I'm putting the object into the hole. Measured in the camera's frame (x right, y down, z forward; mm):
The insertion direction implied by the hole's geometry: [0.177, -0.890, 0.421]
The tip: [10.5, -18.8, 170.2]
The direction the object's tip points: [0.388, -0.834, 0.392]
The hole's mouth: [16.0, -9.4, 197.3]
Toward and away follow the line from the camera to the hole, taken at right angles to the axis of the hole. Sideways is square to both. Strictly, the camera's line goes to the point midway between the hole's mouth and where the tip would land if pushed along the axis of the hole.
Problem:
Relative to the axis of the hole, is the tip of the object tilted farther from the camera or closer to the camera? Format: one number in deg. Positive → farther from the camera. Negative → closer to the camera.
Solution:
0
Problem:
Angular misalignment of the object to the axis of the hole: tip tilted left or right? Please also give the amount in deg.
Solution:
13° right
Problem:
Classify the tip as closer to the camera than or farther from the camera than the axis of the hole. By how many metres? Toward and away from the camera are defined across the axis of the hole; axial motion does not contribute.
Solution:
0.0284 m closer
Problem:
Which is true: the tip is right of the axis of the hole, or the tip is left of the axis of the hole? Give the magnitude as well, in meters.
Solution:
0.0055 m left
